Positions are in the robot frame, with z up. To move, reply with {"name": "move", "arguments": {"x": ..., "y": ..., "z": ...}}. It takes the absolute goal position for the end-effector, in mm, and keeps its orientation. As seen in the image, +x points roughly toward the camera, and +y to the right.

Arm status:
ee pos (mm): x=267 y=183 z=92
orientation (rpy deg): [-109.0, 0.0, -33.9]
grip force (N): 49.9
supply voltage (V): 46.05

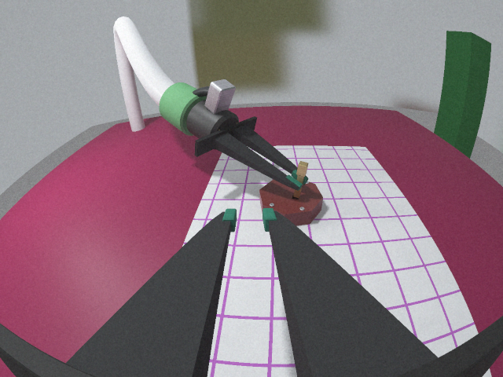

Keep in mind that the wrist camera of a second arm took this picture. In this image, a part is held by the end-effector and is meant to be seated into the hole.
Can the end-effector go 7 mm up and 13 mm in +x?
{"name": "move", "arguments": {"x": 280, "y": 183, "z": 99}}

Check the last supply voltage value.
46.05 V
